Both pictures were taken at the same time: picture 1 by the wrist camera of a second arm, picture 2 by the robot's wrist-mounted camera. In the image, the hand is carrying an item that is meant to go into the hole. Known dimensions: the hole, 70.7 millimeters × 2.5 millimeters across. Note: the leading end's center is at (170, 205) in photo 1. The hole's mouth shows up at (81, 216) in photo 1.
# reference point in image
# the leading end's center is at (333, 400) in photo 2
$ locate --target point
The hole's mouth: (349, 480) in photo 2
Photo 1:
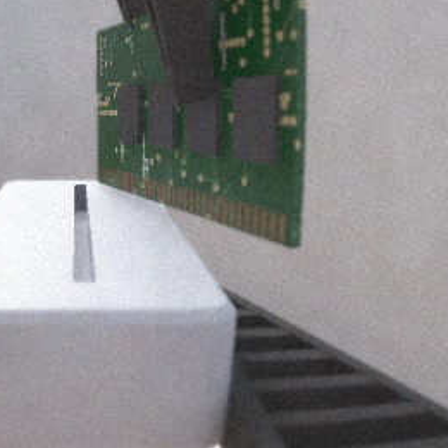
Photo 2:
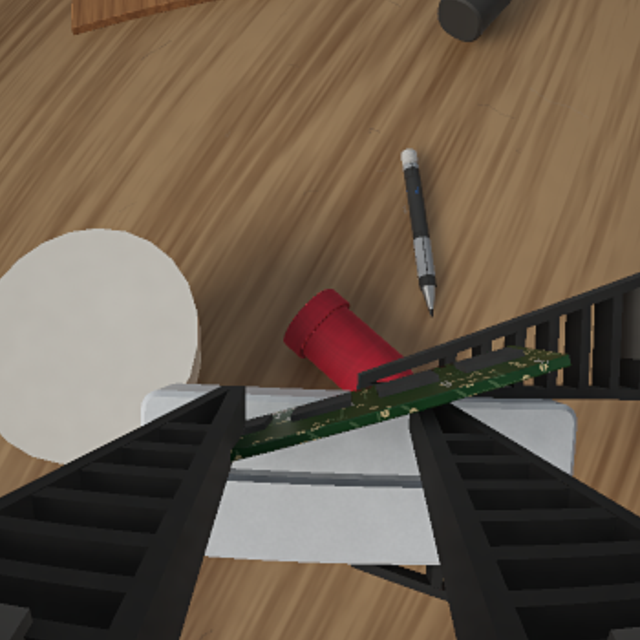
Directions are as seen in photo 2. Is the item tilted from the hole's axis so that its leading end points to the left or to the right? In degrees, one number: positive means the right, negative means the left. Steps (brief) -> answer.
Leading end at (333, 400)
30 mm back along its center line: (328, 426)
If it were straight, that would be at (334, 424)
The difference has a component of 6.3 px to the left
At about 7.13 px/mm, that's 6.3 / 7.13 = 0.9 mm
Its back end leans asin(0.9 / 30) = 2° that way, so its leading end points to the right
Final answer: 2
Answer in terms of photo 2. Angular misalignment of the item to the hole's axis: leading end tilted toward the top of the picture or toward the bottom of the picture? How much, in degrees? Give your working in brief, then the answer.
Leading end at (333, 400)
30 mm back along its center line: (328, 426)
If it were straight, that would be at (334, 424)
The difference has a component of 1.7 px toward the bottom of the picture
At about 7.03 px/mm, that's 1.7 / 7.03 = 0.2 mm
Its back end leans asin(0.2 / 30) = 0° that way
Final answer: 0°
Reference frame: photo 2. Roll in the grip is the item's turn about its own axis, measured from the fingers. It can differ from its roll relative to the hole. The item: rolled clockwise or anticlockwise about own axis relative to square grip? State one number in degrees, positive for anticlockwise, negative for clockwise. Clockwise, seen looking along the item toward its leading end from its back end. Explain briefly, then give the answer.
Across its leading end, its midline runs from (165, 445) to (505, 351)
Square in the fingers, that would run from (158, 391) to (511, 406)
So it's rolled about 18° anticlockwise
Final answer: 18
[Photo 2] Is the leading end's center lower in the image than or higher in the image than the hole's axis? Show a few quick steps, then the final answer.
Leading end at (333, 400), hole at (349, 480)
Gap along the axis ≈ 1.2 mm
Pushed straight in, it lands at (333, 399)
Its miss has a component of 80.3 px toward the top of the picture
Scale that way ≈ 5.2 px/mm
Offset = 80.3 / 5.2 = 15.4 mm
Final answer: Higher
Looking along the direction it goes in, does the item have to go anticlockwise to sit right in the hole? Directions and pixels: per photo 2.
No
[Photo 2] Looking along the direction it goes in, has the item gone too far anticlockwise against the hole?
Yes
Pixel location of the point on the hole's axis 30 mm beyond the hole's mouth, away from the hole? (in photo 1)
(81, 33)
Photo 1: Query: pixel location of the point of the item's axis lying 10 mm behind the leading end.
(171, 147)
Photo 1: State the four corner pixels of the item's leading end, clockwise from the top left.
(99, 183), (106, 183), (293, 246), (283, 247)
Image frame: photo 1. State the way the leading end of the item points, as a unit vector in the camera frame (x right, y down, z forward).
[0.01, 0.98, 0.21]
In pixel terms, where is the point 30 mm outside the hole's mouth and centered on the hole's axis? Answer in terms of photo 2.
(355, 527)
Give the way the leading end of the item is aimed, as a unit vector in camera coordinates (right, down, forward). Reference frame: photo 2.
[0.02, -0.01, 1.00]
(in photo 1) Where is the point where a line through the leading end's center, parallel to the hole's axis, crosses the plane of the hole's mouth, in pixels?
(170, 212)
